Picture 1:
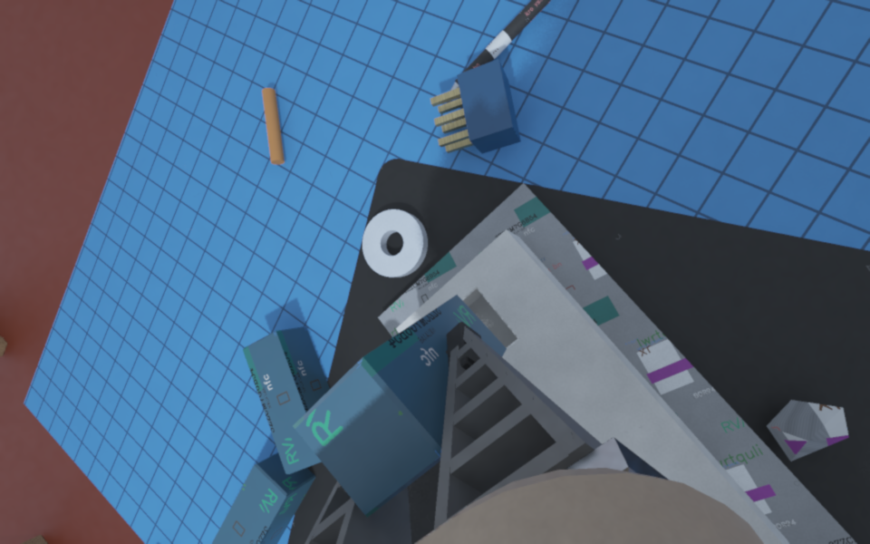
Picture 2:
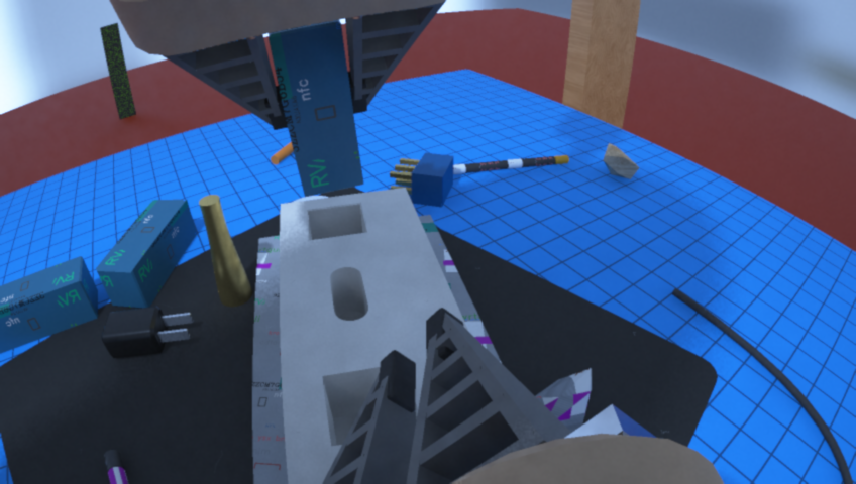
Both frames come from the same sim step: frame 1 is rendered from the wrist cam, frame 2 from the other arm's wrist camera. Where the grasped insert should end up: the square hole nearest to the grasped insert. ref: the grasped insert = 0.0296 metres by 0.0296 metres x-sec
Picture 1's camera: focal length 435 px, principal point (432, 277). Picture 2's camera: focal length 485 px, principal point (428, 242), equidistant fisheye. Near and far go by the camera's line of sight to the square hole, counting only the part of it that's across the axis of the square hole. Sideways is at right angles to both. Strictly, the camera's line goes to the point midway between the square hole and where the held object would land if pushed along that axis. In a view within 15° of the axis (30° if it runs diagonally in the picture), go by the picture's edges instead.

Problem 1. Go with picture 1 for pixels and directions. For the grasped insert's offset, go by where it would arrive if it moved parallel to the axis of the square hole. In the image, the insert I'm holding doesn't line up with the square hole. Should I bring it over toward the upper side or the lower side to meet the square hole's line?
upper

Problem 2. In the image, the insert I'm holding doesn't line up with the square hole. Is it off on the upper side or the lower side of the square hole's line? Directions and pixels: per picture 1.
lower
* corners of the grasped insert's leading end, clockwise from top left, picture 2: (303, 166), (353, 155), (361, 184), (307, 196)
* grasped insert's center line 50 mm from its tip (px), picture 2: (314, 87)

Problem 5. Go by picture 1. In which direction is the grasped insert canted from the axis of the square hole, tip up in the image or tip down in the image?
up
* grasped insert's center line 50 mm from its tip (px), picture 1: (413, 388)
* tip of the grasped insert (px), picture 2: (331, 175)

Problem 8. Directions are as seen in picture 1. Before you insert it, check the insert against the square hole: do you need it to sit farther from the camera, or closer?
Farther

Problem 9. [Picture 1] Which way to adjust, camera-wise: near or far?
Far.
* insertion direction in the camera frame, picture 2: [0.00, 0.82, 0.57]
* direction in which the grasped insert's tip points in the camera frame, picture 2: [0.04, 0.72, 0.69]
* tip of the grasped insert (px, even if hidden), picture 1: (457, 342)
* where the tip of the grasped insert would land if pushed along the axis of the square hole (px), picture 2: (336, 221)
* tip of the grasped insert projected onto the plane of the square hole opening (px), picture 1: (475, 335)
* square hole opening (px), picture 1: (472, 332)
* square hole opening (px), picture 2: (336, 220)
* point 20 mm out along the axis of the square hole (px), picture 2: (332, 188)
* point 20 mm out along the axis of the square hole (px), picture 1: (460, 337)
